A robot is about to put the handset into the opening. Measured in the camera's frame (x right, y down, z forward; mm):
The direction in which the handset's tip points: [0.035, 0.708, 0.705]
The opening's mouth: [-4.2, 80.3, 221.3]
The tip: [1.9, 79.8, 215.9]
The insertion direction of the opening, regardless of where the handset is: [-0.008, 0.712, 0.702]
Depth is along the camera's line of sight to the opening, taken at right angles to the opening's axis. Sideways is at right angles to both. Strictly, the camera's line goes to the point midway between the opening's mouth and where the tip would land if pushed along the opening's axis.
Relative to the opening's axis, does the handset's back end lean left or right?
Left
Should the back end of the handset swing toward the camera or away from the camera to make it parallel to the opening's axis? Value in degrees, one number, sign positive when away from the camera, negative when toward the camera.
0
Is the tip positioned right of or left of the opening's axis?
Right
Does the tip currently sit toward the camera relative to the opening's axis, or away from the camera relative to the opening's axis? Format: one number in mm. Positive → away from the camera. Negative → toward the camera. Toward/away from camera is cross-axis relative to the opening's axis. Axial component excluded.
-3.5
